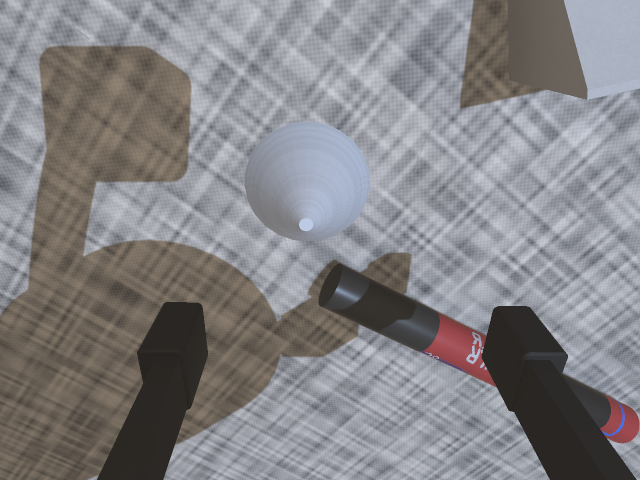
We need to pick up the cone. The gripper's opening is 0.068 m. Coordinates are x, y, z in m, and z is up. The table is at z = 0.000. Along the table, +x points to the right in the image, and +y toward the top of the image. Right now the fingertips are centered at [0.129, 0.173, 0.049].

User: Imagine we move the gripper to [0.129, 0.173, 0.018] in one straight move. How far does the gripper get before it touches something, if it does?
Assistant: All the way
